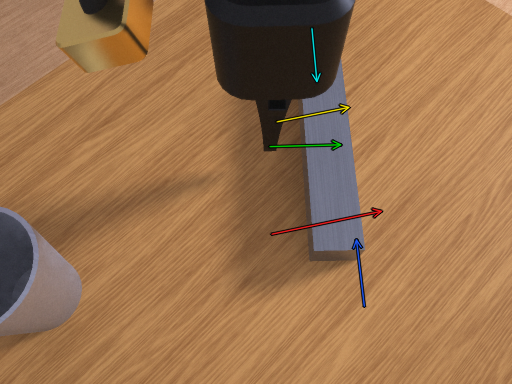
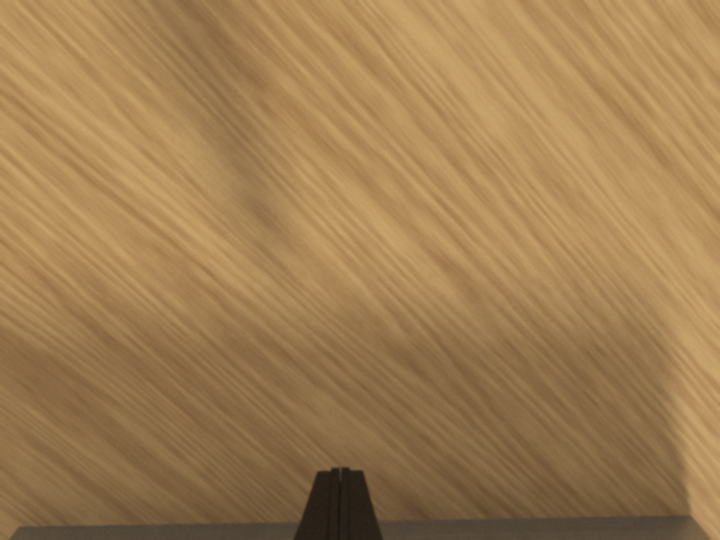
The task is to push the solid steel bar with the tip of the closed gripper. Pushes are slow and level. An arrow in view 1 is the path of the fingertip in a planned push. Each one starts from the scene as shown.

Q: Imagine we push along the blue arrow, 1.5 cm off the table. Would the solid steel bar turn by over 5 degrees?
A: No.

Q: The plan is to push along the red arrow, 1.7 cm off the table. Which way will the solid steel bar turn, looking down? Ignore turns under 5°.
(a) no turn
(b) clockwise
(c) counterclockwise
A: c
